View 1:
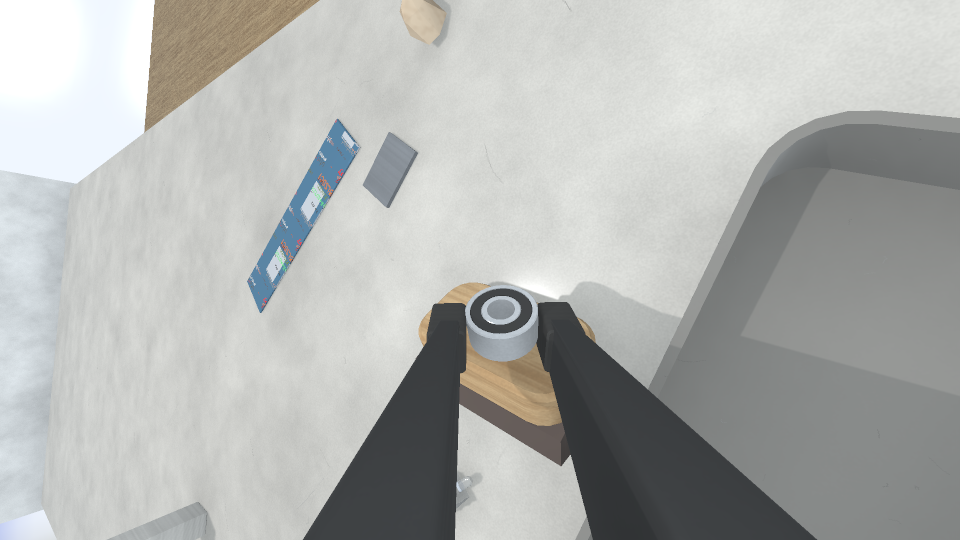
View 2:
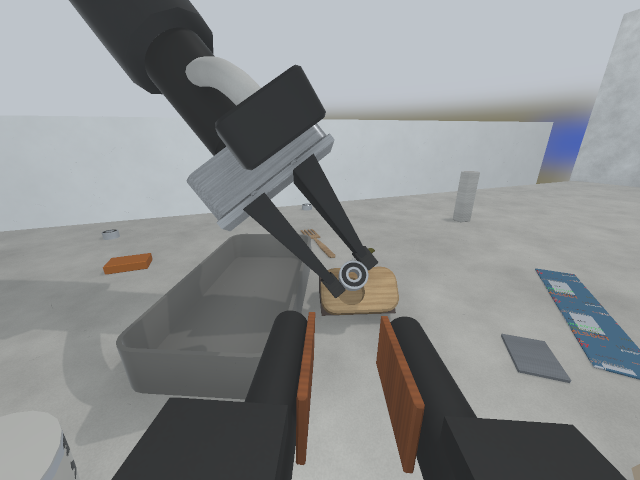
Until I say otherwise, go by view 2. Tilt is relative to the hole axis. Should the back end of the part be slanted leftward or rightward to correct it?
It should be slanted rightward.
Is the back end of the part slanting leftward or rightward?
It slants leftward.
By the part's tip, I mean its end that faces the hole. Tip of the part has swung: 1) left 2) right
2
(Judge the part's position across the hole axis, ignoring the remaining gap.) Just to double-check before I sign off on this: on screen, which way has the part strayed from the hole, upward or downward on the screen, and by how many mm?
Upward, 8 mm
